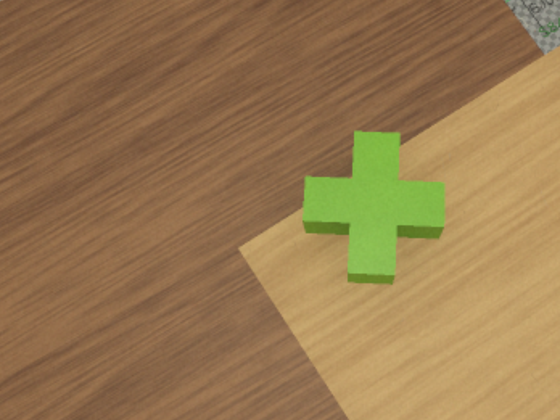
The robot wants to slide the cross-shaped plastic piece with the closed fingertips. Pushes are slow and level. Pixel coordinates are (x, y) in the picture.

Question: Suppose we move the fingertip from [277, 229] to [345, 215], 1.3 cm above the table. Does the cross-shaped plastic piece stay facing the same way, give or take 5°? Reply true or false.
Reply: true
